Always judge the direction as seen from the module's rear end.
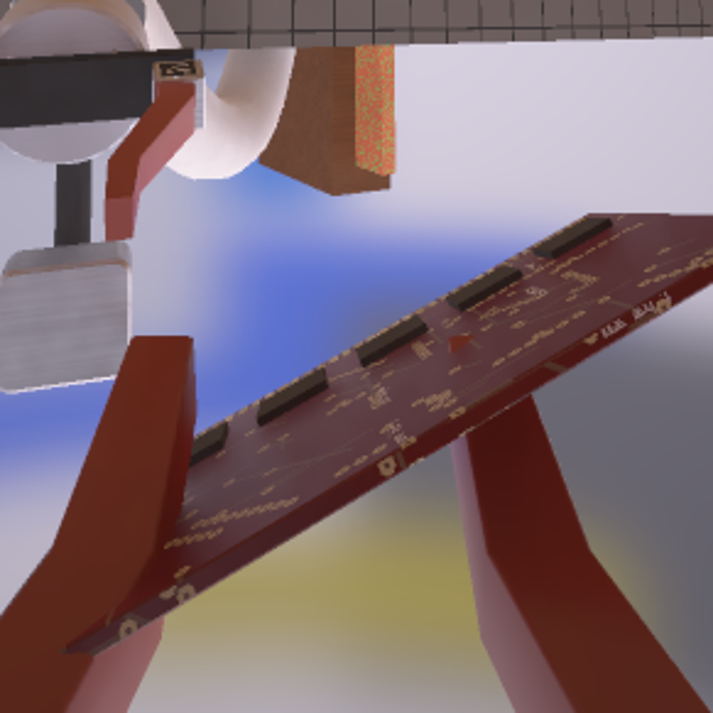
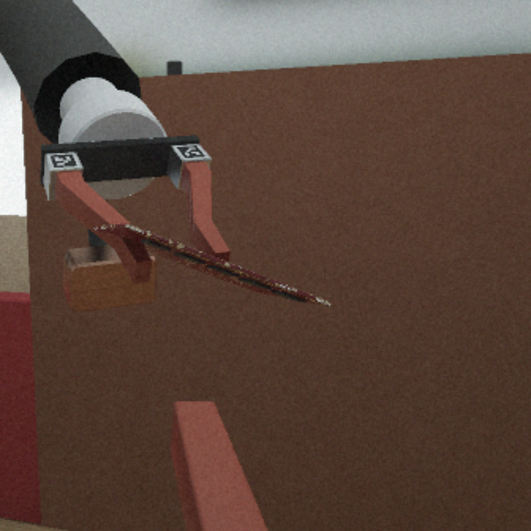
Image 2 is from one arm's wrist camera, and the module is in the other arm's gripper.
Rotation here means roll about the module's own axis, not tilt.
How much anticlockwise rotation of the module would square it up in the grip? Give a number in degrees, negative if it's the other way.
-25
